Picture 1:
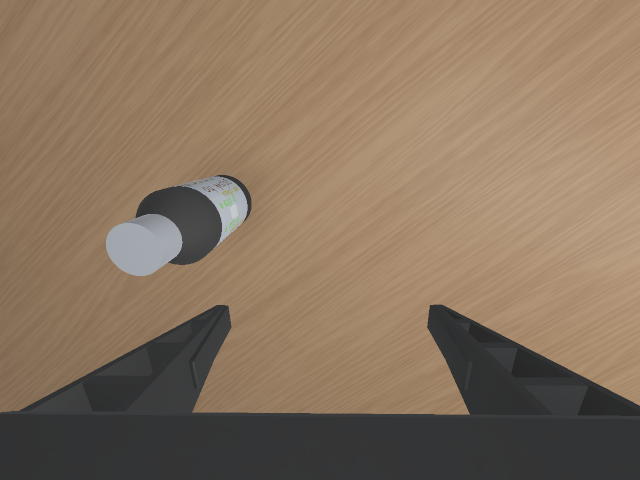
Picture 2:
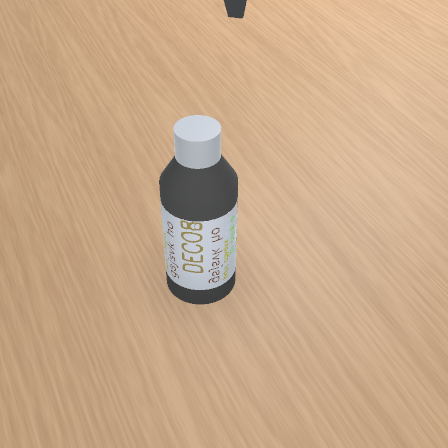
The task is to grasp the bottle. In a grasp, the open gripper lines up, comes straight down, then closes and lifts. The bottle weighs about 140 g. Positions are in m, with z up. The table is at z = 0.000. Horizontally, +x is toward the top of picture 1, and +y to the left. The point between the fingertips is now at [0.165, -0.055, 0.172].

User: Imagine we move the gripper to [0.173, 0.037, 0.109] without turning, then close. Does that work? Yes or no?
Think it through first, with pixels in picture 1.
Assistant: Open fingertips: [104, 236] and [223, 235]
Their height above the table: 0.109 m
Way in: clear.
The fingers overlap it by 0.020 m from their tips.
Width at the pads: 0.027 m
Once gripped, the pads press on it head-on.
Weight: about 140 g
Center of mass: [199, 215], 0.001 m horizontally from the middle of where it's gripped
The pads can hold that.
Answer: Yes

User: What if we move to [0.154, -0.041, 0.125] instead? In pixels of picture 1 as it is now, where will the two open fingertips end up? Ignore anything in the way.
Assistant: [237, 281] and [367, 280]

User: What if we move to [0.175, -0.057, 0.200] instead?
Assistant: [198, 345] and [485, 345]

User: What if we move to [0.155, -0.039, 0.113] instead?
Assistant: [239, 269] and [360, 268]

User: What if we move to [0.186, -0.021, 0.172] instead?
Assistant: [119, 260] and [327, 259]
